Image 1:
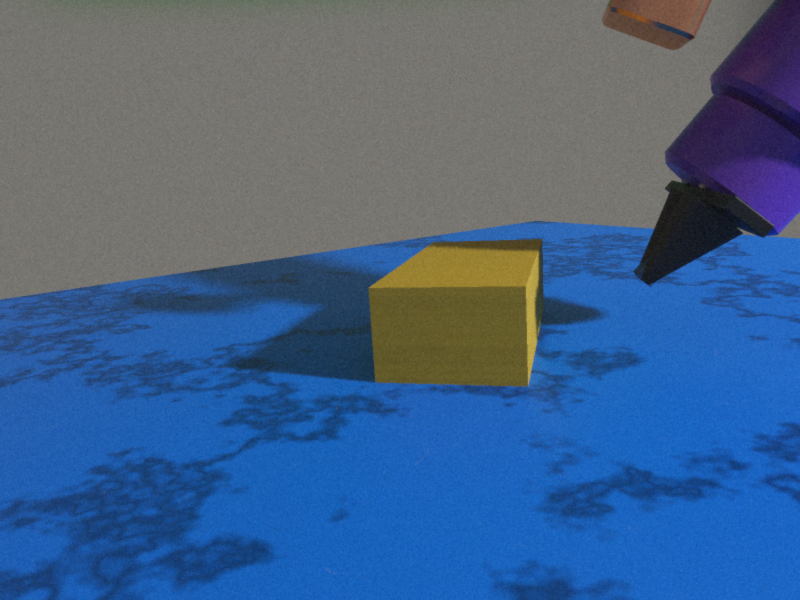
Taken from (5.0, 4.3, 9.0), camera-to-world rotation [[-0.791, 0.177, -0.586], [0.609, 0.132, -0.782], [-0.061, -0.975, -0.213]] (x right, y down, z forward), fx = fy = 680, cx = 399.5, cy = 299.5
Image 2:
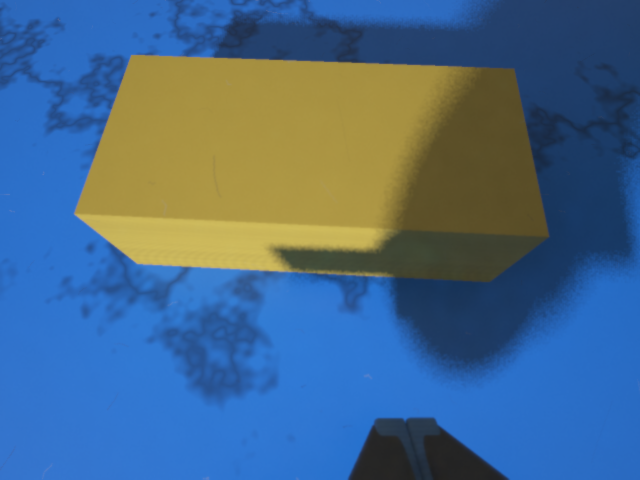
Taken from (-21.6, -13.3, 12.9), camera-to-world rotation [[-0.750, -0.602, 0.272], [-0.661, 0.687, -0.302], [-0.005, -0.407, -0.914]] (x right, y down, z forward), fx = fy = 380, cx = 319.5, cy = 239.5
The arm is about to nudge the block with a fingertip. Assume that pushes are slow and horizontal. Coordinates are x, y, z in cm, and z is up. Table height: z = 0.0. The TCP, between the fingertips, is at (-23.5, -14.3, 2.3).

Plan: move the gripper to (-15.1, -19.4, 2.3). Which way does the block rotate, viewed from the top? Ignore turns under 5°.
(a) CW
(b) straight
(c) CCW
b

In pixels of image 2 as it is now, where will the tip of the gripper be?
(297, 132)

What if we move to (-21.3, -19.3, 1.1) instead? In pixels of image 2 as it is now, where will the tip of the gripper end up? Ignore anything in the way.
(433, 254)
